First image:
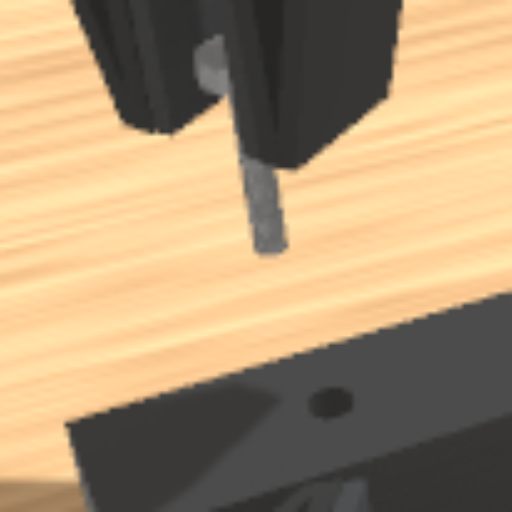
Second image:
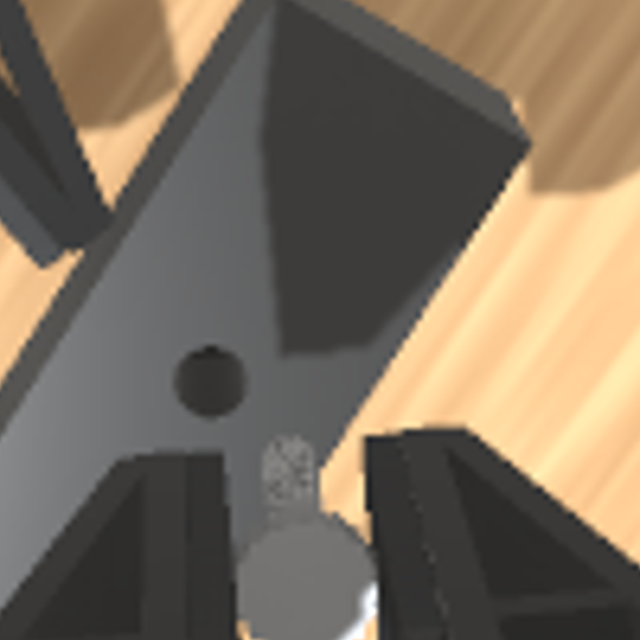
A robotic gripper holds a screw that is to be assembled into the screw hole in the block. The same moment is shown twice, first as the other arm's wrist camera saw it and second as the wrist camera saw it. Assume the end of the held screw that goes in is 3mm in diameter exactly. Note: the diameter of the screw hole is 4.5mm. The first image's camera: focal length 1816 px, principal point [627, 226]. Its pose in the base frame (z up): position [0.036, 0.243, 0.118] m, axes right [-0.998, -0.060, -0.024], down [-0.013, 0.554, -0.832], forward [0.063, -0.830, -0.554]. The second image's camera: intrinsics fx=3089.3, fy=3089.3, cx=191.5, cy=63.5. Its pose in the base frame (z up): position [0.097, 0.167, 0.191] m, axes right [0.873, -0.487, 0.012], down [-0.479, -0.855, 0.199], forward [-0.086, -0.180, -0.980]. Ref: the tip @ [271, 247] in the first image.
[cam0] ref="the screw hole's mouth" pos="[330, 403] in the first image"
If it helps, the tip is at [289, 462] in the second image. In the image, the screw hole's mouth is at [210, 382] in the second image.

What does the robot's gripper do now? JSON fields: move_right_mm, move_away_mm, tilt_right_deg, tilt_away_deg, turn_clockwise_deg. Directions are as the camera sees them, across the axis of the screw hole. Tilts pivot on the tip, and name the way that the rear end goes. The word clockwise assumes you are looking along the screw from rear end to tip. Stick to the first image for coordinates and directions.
{"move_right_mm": 3.1, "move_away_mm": -2.6, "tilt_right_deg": 0, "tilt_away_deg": 0, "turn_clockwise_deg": 0}
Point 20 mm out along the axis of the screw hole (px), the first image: [303, 218]
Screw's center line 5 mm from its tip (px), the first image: [263, 199]
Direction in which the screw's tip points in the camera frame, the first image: [0.02, 0.83, 0.55]
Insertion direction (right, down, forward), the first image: [0.02, 0.83, 0.55]
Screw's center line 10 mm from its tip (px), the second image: [297, 525]
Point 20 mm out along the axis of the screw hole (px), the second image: [217, 495]
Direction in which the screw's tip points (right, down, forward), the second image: [-0.01, -0.20, 0.98]
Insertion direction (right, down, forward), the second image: [-0.01, -0.20, 0.98]
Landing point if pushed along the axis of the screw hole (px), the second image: [277, 375]
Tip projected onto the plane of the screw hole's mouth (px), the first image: [294, 391]
